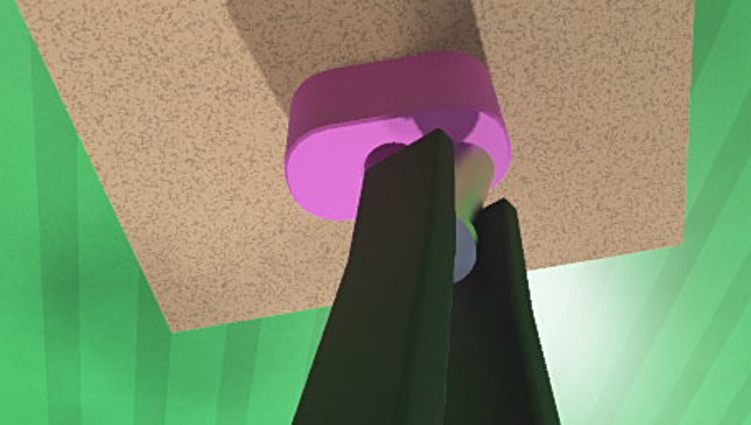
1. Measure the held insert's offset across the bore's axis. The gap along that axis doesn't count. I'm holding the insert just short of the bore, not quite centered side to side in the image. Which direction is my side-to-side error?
Rightward.
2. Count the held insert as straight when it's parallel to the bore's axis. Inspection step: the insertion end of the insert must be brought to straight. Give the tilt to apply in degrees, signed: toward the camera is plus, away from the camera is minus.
10°
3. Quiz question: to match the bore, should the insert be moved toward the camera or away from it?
Away from it
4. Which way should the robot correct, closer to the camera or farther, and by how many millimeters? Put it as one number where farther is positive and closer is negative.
+1.0 mm
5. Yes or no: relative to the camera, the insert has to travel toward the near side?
No
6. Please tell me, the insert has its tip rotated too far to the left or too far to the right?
Too far to the right.
